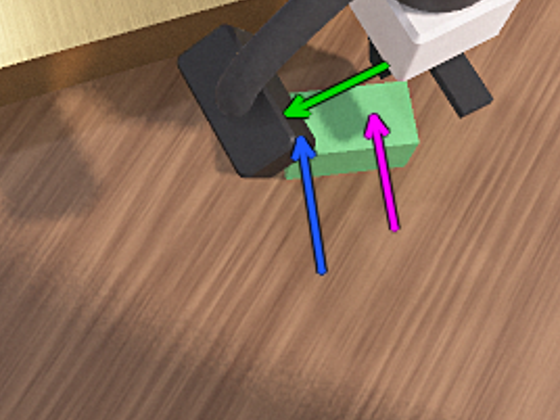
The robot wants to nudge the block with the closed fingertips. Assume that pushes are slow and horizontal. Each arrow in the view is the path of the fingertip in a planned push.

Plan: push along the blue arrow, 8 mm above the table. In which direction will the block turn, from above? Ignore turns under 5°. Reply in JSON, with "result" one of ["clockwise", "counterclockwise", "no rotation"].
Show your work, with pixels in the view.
The push goes from (321, 271) to (300, 139).
In the view, it goes mostly up.
The center of mass is at (345, 131). Projected to the push's height, it's at (342, 137).
The push's line passes left of the center of mass.
Pushing up, left of the center of mass, turns it clockwise.
Answer: {"result": "clockwise"}
